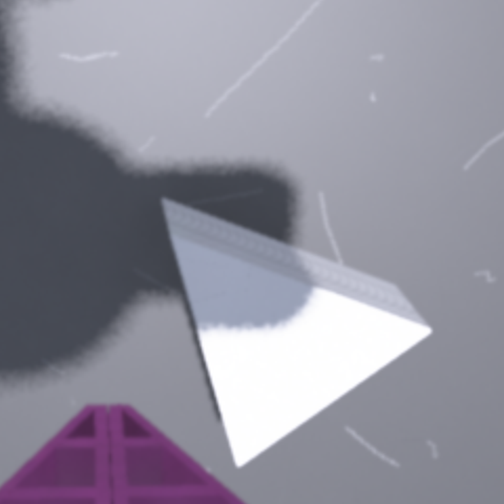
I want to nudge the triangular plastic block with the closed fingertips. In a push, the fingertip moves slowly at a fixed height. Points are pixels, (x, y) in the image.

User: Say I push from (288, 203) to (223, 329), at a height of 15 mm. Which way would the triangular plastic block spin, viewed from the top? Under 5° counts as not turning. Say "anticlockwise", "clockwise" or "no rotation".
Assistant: anticlockwise

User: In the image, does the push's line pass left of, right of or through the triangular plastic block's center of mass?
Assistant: Left of it

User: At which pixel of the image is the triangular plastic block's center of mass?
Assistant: (270, 324)
